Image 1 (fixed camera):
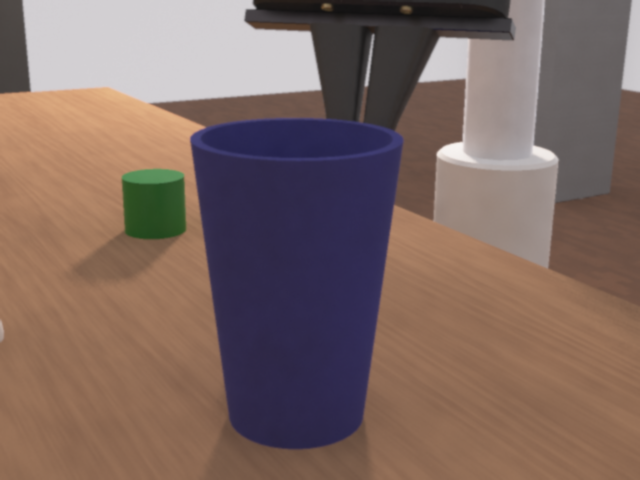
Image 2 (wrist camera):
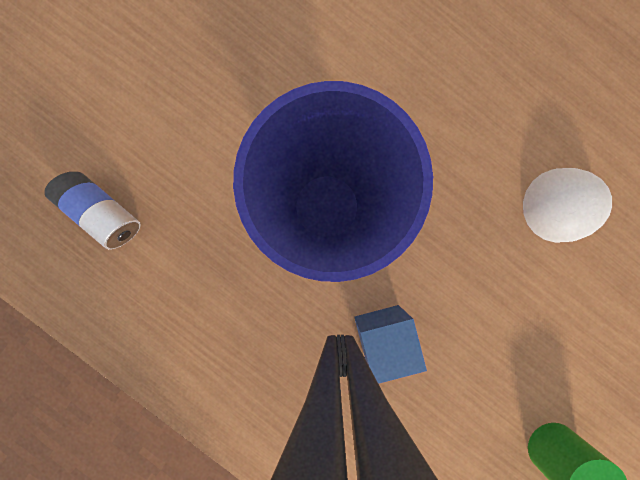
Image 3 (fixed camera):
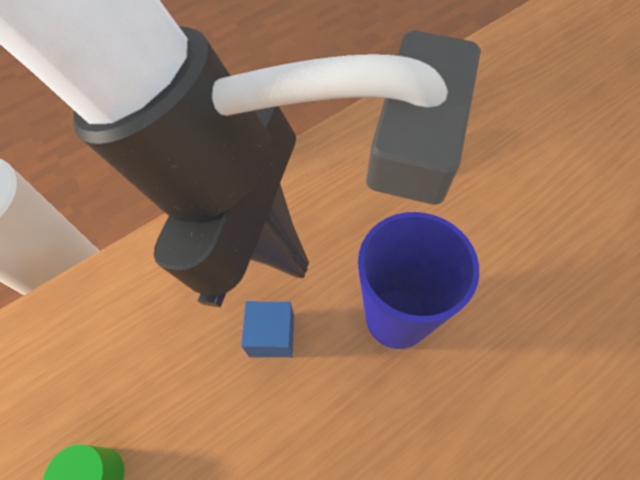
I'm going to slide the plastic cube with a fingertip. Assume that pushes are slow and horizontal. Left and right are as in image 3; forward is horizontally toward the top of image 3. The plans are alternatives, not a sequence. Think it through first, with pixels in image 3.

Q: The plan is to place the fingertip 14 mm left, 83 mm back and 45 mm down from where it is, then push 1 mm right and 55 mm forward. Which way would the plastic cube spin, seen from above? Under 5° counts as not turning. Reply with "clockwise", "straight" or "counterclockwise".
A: Center of mass: (269, 330)
Path: (284, 407) to (288, 330)
Looking along the push, its line passes 14 mm right of the center of mass.
Pushing on the right turns it counterclockwise.
Answer: counterclockwise

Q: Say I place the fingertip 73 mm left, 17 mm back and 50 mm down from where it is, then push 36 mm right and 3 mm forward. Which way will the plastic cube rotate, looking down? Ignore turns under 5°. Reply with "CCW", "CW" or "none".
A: Center of mass: (269, 330)
Path: (211, 317) to (258, 313)
Looking along the push, its line passes 15 mm left of the center of mass.
Pushing on the left turns it clockwise.
Answer: CW
